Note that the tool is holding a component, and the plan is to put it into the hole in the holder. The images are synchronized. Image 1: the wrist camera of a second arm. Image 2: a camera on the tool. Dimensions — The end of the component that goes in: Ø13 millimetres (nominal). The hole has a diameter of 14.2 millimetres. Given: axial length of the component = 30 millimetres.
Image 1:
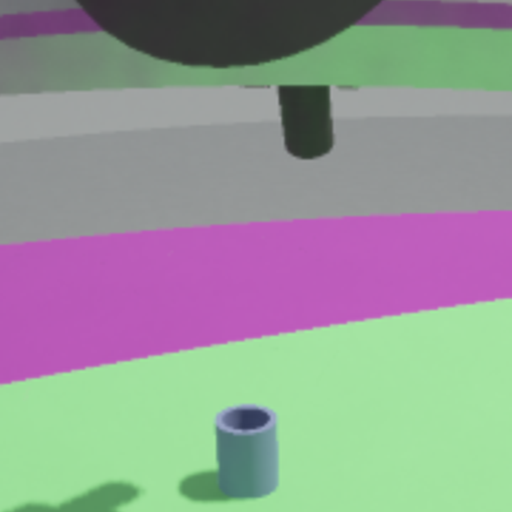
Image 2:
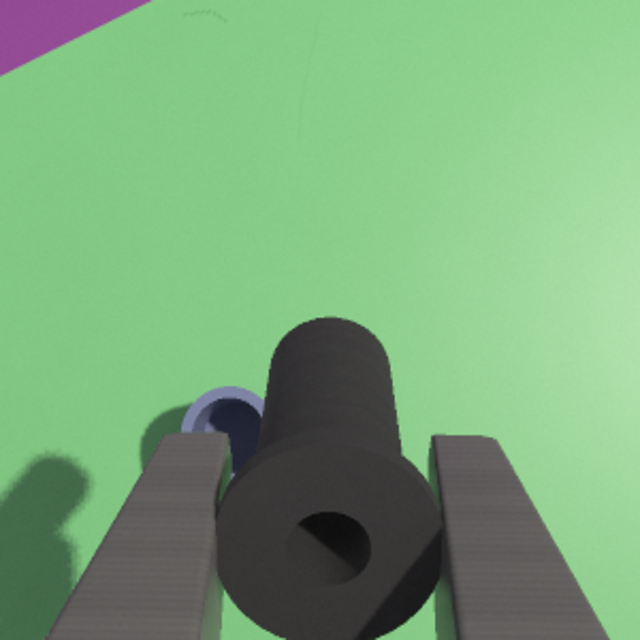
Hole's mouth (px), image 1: (246, 418)
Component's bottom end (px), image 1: (309, 142)
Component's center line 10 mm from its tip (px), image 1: (306, 114)
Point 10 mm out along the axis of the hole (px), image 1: (245, 388)
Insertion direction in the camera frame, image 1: [0.01, 0.85, 0.53]
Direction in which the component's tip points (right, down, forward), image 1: [0.10, 0.48, 0.87]
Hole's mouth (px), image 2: (228, 435)
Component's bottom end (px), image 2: (330, 373)
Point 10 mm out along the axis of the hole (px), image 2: (223, 434)
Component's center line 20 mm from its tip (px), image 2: (329, 476)
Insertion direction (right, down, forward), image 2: [0.00, 0.26, 0.96]
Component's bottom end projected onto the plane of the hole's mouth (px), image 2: (324, 404)
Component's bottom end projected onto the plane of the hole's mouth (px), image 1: (310, 412)
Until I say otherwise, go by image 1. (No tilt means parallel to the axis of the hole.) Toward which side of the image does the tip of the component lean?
Right
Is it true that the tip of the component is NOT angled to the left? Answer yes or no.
yes
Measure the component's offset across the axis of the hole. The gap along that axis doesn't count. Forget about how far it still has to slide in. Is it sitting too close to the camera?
No
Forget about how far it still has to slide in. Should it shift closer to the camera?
Yes
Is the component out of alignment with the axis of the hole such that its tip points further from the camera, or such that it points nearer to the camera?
Further
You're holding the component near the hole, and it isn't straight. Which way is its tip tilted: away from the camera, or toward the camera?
away
